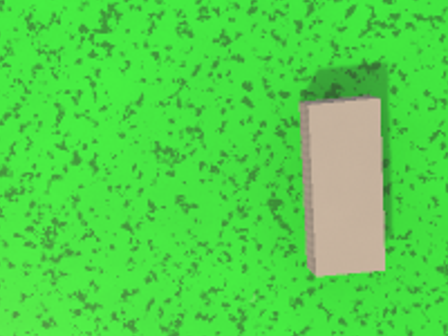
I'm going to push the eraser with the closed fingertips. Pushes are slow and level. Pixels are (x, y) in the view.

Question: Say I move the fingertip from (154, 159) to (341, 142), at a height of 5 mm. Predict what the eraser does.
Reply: It slides, and turns clockwise by about 30° (seen from above).
